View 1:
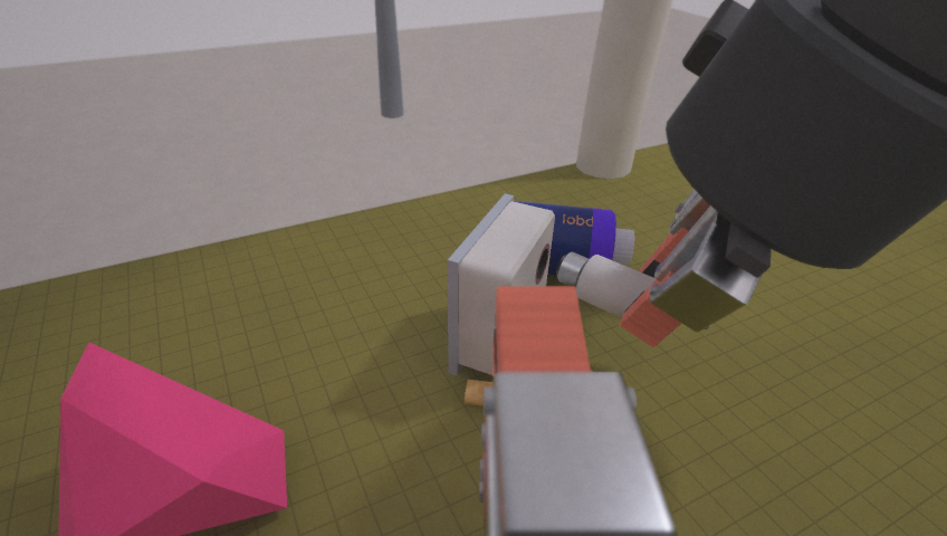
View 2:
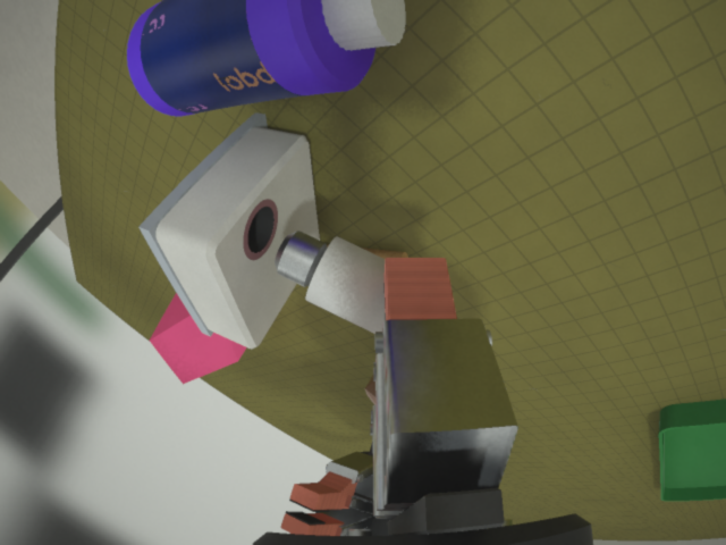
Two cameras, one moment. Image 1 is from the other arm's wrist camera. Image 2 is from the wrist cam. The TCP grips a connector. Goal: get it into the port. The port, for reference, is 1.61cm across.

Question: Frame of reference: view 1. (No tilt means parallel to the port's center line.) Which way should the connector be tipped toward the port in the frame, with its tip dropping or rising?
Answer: dropping

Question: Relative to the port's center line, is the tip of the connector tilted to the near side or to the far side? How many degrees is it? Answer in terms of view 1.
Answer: far side, 11.2 degrees

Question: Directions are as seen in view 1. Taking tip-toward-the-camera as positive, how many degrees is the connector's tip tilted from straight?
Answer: -11.2 degrees

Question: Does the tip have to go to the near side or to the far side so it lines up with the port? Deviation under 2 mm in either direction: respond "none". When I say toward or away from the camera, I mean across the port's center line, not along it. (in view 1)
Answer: far side

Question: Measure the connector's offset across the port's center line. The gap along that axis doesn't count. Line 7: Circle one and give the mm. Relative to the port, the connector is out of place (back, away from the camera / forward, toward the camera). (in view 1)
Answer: Forward, toward the camera, 3.4 mm

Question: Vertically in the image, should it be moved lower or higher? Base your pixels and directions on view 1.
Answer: Lower

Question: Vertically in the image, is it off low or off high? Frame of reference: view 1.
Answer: High
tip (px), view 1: (562, 264)
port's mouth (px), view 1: (542, 263)
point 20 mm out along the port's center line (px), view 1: (582, 274)
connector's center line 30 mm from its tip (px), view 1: (619, 290)
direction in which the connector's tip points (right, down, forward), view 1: [-0.78, -0.40, 0.48]
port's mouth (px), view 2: (261, 229)
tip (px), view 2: (282, 249)
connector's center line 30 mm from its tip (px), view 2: (367, 290)
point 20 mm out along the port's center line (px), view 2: (314, 246)
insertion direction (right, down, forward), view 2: [-0.92, -0.30, 0.23]
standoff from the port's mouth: 10.1 mm
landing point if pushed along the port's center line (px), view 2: (256, 240)
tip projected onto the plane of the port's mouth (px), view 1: (542, 259)

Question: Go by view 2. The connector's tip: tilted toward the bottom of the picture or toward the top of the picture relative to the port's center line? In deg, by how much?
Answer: up, 7.8 degrees

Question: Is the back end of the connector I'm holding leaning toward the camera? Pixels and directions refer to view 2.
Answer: No.

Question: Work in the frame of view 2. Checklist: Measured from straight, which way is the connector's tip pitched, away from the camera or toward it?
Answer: The tip is pitched 11.8° toward the camera.
